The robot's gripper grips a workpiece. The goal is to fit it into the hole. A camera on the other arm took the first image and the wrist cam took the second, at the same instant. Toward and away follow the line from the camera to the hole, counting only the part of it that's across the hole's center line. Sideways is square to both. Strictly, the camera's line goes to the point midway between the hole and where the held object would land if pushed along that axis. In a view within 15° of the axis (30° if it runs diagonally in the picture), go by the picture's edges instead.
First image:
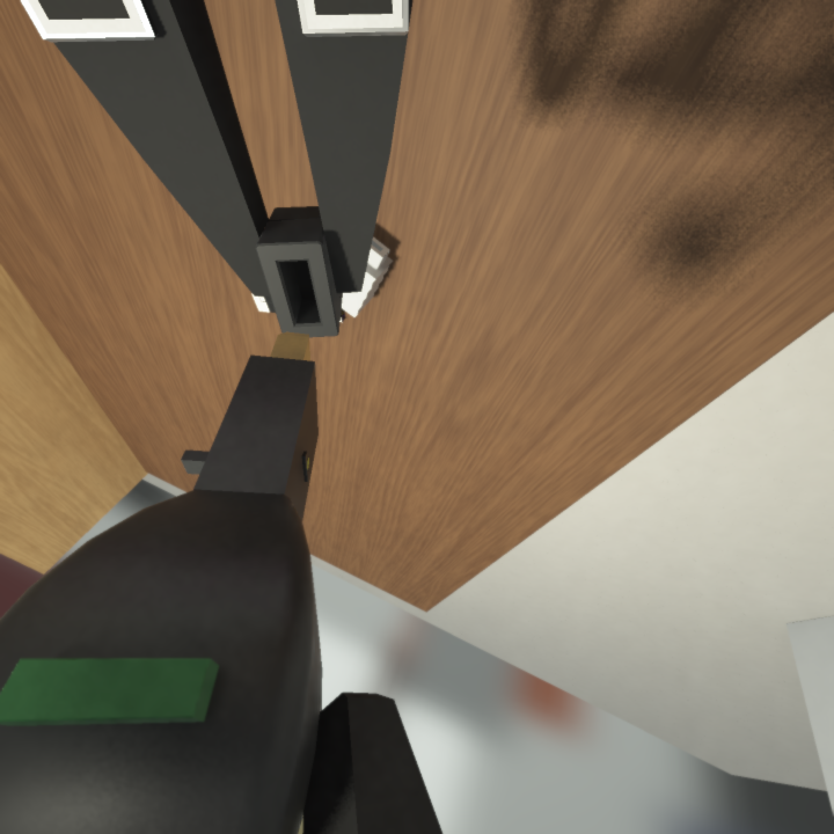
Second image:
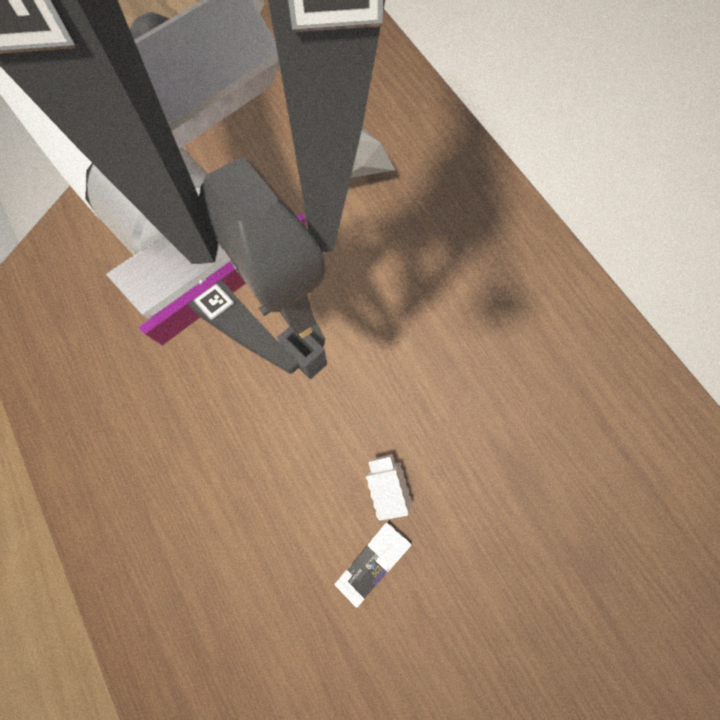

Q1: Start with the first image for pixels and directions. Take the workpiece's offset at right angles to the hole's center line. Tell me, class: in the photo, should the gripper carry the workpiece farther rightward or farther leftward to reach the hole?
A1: It should carry it farther leftward.
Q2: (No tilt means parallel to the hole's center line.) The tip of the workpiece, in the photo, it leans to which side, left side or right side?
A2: right
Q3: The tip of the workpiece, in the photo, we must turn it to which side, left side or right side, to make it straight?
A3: left
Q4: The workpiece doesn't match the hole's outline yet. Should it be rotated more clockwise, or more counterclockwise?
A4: It should be rotated more counterclockwise.
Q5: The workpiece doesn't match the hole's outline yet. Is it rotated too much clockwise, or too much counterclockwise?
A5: It's rotated too much clockwise.
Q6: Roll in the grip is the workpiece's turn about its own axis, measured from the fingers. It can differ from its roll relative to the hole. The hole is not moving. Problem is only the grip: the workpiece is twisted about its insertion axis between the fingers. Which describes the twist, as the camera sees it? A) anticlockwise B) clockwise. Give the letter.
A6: A
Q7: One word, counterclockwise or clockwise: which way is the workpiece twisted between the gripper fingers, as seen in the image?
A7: counterclockwise
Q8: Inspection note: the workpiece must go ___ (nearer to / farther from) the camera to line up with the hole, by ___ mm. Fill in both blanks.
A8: Nearer to, 1.7 mm
